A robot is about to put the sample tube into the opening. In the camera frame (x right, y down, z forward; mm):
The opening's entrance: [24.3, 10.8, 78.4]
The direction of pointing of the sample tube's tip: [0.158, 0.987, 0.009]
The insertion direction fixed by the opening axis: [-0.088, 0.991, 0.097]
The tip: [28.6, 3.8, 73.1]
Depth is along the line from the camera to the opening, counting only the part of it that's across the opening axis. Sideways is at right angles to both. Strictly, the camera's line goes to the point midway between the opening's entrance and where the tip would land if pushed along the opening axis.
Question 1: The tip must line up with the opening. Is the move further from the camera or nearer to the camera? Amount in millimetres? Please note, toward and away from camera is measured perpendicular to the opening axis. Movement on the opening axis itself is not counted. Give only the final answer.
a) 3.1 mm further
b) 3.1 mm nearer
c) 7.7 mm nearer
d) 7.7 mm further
a

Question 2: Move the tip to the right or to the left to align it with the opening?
left

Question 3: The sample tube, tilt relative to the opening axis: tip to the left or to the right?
right
